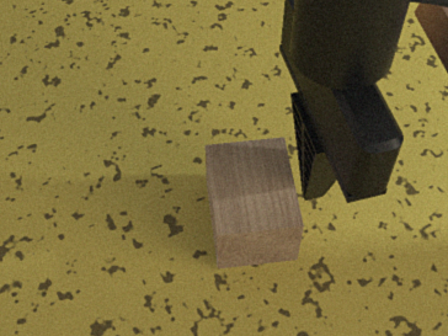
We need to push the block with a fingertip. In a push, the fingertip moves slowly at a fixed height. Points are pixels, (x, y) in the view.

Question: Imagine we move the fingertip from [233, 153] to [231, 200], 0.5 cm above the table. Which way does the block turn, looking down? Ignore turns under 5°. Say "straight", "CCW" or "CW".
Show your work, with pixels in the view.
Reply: In the view, it goes mostly down.
The center of mass is at [251, 202]. Projected to the push's height, it's at [250, 216].
The push's line passes left of the center of mass.
Pushing down, left of the center of mass, turns it counterclockwise.
Answer: CCW
